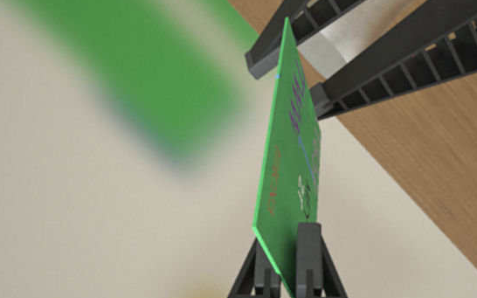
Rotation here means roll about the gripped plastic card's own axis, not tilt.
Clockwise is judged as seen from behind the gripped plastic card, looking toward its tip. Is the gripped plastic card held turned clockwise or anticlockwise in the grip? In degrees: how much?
anticlockwise, 15.6°
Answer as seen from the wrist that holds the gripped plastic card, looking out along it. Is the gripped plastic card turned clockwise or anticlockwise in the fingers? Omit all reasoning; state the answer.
anticlockwise
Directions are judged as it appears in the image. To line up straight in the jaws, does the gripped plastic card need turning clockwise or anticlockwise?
clockwise
